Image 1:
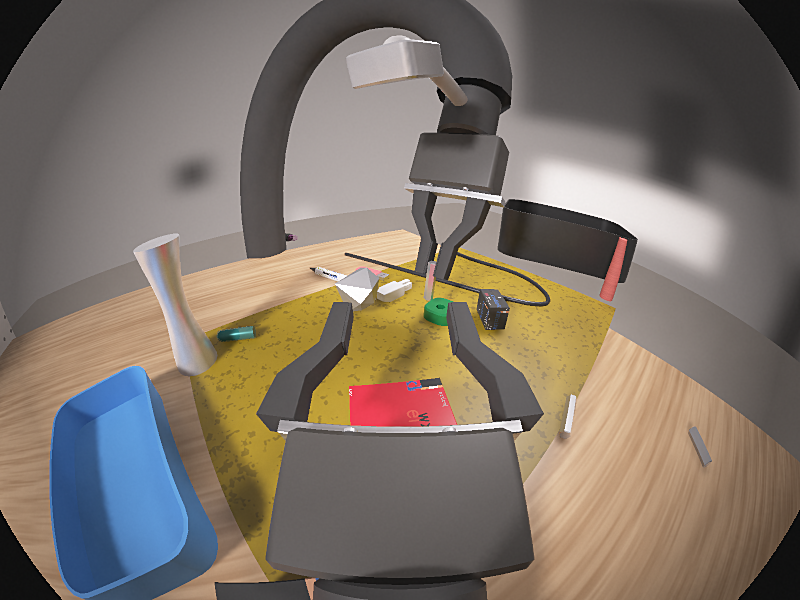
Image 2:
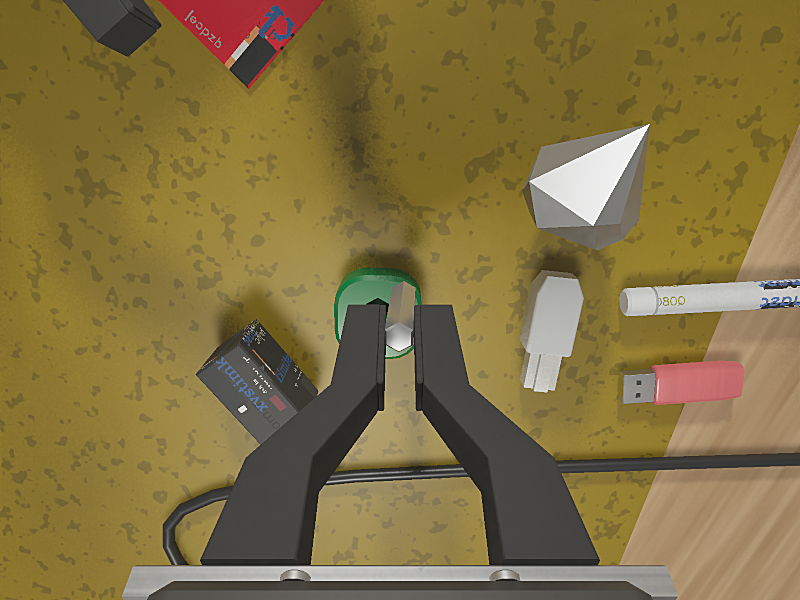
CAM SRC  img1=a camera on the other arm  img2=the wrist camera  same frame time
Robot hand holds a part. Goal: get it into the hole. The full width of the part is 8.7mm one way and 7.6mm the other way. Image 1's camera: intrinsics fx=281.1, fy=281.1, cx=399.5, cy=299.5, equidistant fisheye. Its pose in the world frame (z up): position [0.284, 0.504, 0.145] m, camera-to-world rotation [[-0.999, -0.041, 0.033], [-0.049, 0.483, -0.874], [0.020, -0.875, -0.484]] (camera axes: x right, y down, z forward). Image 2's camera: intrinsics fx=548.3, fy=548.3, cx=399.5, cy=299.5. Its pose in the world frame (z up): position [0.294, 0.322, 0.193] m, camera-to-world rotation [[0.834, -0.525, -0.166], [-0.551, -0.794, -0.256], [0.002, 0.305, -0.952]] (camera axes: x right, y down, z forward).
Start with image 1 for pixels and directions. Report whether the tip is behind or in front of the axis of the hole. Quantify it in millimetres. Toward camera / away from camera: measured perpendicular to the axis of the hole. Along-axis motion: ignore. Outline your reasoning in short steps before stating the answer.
Image 1: tip at [428, 298], hole at [440, 306]
Image 2: tip at [403, 293], hole at [377, 310]
Let g be the gap along the axis, d the offset away from image 1's camera, and s the offset to the right in image 1
s ≈ -12.2 mm
In image 1 it looks 6.1 mm out along the axis: 0.87 g + 0.5 d + 0.01 s = 6.1
In image 2 it looks -6.5 mm out along the axis: 0.33 g + 0.78 d + 0.53 s = -6.5
Solving: g = 9.5 mm, d = -4.1 mm
Answer: in front, 4.1 mm

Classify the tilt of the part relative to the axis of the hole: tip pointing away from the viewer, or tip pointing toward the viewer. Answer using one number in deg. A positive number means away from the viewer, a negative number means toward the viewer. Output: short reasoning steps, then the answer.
If it were straight, the part would be seen about 62° from end-on
It's seen about 62° from end-on
Its tail end leans 62 - 62 = 0°
Answer: 0

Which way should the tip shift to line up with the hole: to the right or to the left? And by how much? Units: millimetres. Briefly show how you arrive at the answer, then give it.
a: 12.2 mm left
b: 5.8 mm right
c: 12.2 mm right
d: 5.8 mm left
Tip at [428, 298], hole at [440, 306]
Gap along the axis ≈ 9.6 mm
Pushed straight in, it lands at [427, 307]
Its miss has a component of 12.9 px to the left
Scale that way ≈ 1.06 px/mm
Offset = 12.9 / 1.06 = 12.2 mm
Answer: c

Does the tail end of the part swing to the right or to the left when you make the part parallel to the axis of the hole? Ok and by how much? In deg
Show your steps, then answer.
Tip at [428, 298]
30 mm back along its center line: [432, 268]
If it were straight, that would be at [430, 268]
The difference has a component of 2.0 px to the right
At about 1.14 px/mm, that's 2.0 / 1.14 = 1.8 mm
Its tail end leans asin(1.8 / 30) = 3° that way, so its tip points to the left
Answer: left, 3°

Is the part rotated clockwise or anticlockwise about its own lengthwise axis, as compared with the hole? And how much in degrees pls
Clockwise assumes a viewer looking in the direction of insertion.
anticlockwise, 1°

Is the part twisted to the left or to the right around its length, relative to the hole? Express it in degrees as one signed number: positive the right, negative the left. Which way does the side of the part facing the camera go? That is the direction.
1
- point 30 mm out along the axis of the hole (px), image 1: [443, 277]
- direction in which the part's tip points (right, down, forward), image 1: [-0.08, 0.87, 0.48]
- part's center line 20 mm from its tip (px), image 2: [401, 315]
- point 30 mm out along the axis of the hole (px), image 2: [374, 343]
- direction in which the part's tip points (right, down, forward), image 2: [0.04, -0.34, 0.94]
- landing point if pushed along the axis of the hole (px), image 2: [403, 285]
